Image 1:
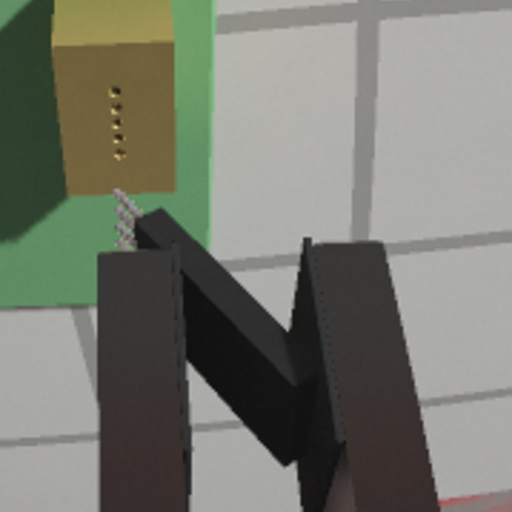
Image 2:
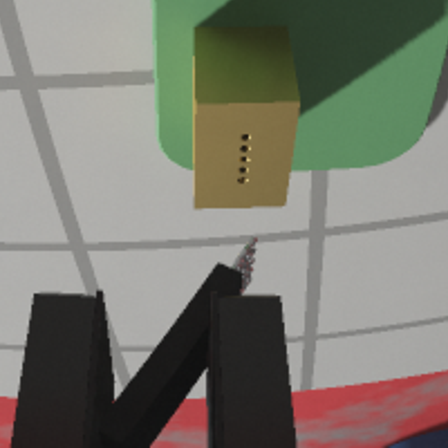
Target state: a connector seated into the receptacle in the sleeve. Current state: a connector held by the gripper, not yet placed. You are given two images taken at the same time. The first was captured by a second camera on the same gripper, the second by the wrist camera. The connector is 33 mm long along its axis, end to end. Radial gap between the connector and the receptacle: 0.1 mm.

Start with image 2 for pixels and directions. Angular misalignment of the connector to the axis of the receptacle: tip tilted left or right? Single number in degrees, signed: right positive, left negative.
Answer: 32
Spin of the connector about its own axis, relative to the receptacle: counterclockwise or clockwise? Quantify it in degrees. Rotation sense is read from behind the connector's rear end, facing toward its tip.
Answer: 0°
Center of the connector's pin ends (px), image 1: (118,225)
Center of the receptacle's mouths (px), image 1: (117,123)
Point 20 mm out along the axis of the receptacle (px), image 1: (118,237)
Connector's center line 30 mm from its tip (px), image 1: (284,400)
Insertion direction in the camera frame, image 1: [-0.03, -0.71, 0.70]
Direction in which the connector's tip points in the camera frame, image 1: [-0.55, -0.56, 0.61]
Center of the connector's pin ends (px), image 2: (251,258)
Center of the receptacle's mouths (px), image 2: (243,159)
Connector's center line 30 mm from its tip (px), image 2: (126,434)
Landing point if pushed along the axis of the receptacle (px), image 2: (243,159)
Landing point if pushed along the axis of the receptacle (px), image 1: (117,123)
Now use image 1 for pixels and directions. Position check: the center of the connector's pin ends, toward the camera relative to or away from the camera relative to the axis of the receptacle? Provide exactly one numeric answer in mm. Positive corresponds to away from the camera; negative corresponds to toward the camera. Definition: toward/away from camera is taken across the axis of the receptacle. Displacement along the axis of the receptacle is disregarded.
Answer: 0.0
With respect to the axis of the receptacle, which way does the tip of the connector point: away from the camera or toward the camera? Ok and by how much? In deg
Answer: Away, 3°
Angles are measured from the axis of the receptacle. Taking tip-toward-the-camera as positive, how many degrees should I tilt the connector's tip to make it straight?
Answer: 3 degrees
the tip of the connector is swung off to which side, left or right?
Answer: left
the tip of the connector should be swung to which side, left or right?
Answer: right
